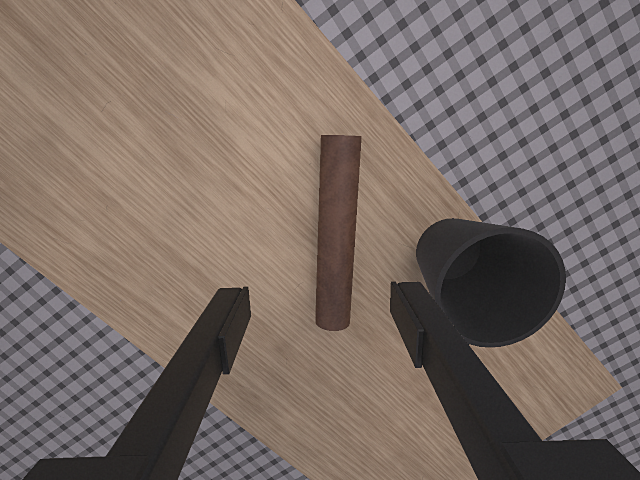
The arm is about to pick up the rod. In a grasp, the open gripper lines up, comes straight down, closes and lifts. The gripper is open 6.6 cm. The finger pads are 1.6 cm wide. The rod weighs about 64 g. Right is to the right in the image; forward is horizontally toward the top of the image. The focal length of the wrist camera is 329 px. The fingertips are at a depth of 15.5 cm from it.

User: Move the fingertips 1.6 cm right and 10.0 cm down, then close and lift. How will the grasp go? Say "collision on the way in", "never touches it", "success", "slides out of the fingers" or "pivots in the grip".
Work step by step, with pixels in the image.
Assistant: Open fingertips: (295, 241) and (382, 239)
Their height above the table: 2.6 cm
Way in: clear.
The fingers overlap it by 0.4 cm from their tips.
They meet a corner or a slope.
That's too steep for friction to hold.
Answer: slides out of the fingers

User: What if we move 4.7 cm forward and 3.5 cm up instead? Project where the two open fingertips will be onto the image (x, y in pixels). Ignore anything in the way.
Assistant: (221, 219) and (421, 212)

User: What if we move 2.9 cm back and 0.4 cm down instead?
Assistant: (254, 350) and (385, 346)

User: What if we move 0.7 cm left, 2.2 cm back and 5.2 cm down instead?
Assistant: (255, 296) and (359, 292)

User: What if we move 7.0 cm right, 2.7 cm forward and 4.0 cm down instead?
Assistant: (384, 225) and (500, 222)

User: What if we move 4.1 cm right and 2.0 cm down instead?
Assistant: (335, 283) and (459, 279)

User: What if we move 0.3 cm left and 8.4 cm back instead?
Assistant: (253, 442) and (375, 438)

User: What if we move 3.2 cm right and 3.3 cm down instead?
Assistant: (318, 274) and (434, 270)

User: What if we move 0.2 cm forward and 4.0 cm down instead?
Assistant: (262, 266) and (375, 262)
